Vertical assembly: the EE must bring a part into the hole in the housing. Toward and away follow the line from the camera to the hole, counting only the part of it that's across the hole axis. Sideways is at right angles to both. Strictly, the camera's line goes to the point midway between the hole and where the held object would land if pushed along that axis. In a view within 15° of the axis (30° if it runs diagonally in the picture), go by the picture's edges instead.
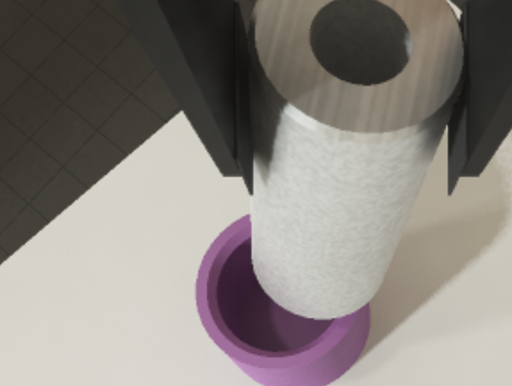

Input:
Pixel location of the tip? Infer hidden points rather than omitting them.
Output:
[319, 255]
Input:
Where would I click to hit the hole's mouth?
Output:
[278, 286]
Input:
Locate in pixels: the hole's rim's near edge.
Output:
[303, 343]
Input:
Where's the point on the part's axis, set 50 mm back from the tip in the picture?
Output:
[347, 113]
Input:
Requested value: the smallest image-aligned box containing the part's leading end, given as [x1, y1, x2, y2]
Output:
[251, 194, 386, 318]
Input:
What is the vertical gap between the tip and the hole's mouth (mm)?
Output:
11 mm
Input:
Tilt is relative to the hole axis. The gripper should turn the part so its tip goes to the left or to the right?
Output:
So the tip goes to the right.
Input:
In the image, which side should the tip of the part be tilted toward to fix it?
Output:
Right
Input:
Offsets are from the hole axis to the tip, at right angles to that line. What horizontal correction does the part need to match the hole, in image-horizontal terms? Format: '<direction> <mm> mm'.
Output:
left 12 mm
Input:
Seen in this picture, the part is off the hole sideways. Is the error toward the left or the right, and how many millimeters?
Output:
Toward the right, 12 mm
